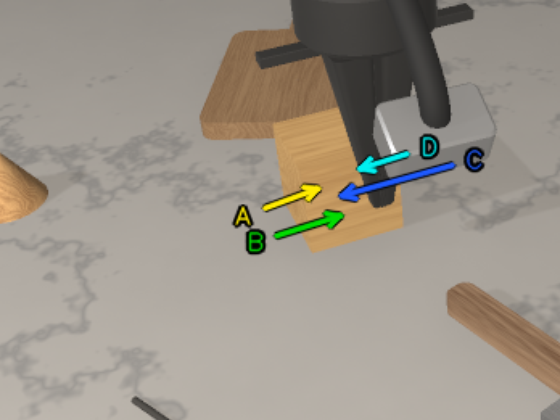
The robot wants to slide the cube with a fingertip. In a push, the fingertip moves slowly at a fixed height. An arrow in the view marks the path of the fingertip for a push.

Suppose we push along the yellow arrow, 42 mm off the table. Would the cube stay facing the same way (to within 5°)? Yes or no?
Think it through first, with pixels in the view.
The push goes from (265, 208) to (317, 188).
In the view, it goes mostly right.
The center of mass is at (338, 175). Projected to the push's height, it's at (336, 158).
The push's line passes below the center of mass.
Pushing right, below the center of mass, turns it counterclockwise.
Answer: No
